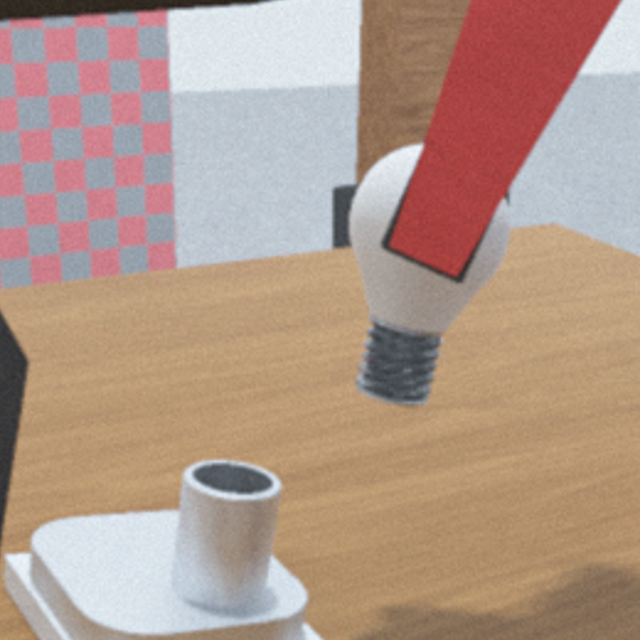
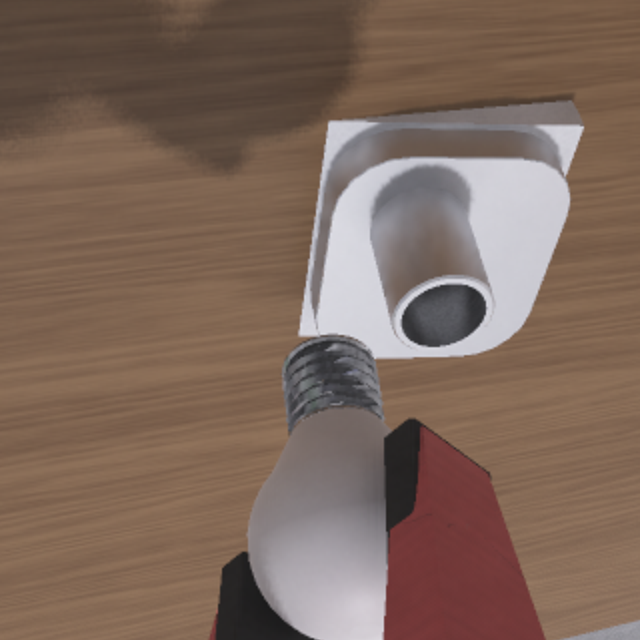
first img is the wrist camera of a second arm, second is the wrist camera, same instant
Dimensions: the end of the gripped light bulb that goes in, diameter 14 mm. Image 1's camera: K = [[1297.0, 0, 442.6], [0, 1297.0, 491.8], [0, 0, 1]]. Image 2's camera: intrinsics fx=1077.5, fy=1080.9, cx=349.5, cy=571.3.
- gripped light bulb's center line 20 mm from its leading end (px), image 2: (343, 475)
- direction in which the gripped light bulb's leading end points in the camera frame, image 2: [-0.11, -0.85, 0.52]
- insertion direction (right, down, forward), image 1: [-0.18, 0.92, 0.35]
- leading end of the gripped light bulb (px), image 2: (328, 365)
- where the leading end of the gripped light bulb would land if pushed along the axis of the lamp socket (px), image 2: (309, 273)
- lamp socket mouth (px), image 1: (233, 478)
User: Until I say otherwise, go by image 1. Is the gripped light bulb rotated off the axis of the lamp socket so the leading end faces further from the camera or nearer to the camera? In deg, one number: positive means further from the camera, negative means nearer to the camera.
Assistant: -1
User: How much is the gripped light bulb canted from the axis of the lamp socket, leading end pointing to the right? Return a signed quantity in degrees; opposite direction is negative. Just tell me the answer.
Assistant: -3
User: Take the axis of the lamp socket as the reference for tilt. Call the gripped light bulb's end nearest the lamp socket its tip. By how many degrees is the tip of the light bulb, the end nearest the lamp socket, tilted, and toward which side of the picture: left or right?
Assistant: 3° to the left
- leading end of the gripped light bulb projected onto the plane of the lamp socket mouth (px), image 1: (373, 492)
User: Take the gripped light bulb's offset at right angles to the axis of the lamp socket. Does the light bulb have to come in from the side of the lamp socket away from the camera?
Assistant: Yes
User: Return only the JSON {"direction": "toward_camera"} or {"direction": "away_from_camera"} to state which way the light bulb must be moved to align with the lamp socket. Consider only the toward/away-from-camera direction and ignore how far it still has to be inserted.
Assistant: {"direction": "toward_camera"}
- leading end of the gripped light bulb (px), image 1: (391, 394)
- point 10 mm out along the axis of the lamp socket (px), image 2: (456, 361)
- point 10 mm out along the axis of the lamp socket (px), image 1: (240, 426)
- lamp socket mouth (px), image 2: (443, 316)
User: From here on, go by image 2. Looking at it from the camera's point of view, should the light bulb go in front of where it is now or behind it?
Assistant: behind
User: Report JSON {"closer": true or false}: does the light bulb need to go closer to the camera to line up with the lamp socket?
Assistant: {"closer": false}
